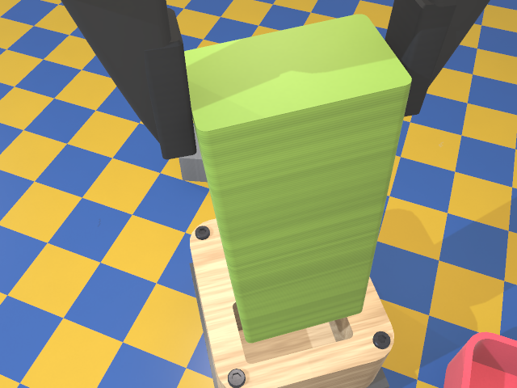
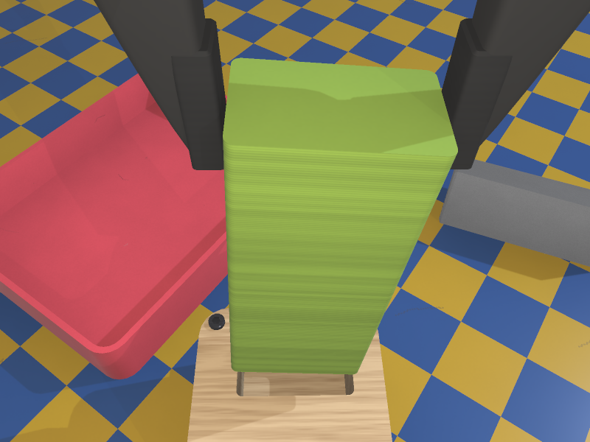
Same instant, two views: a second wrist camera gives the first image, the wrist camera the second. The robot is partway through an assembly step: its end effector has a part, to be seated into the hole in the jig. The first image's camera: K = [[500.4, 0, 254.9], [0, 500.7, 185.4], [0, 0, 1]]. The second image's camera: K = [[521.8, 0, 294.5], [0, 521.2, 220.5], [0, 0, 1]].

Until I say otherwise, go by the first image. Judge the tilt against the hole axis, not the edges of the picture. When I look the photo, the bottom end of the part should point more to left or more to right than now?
left
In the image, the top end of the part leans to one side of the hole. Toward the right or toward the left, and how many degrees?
Toward the left, 4°
